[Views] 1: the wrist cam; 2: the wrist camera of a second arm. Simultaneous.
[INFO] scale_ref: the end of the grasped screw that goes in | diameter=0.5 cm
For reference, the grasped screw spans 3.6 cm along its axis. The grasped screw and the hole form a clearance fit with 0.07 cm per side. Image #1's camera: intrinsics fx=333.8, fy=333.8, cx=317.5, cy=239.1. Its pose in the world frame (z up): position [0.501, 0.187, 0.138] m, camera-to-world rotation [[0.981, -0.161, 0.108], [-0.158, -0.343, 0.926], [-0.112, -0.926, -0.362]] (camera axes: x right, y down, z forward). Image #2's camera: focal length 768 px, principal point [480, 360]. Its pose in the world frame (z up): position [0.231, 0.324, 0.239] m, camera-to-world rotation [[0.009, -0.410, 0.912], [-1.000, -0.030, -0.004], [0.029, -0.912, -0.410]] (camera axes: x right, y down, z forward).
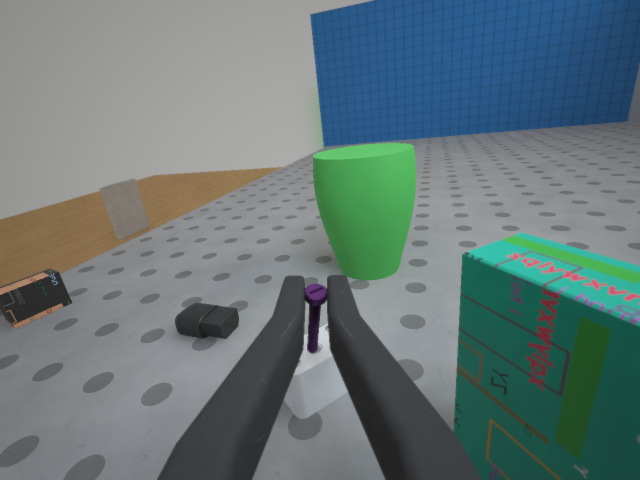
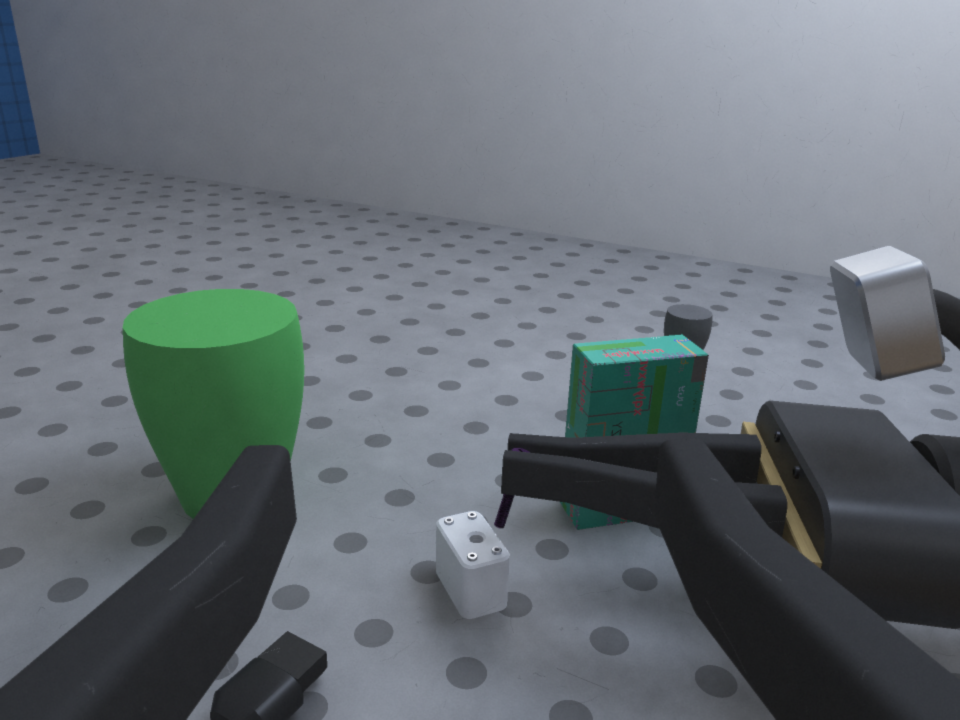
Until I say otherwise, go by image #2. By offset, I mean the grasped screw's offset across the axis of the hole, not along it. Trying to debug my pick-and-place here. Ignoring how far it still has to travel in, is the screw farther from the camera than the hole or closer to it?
Closer
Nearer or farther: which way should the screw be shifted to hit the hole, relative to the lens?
Farther
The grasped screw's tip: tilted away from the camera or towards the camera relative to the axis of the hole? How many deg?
8° towards
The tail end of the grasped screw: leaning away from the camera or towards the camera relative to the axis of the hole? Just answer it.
away
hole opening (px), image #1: [314, 347]
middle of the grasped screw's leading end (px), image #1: [312, 348]
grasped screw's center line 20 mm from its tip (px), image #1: [314, 318]
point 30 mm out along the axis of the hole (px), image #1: [306, 295]
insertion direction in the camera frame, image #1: [0.11, 0.93, 0.36]
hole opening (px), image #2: [476, 537]
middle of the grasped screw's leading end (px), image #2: [499, 525]
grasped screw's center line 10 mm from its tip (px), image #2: [505, 505]
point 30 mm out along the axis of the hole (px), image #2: [478, 479]
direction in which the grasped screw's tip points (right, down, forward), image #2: [-0.27, 0.92, 0.28]
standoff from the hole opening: 8 mm
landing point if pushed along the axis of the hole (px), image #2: [498, 539]
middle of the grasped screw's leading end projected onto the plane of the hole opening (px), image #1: [314, 361]
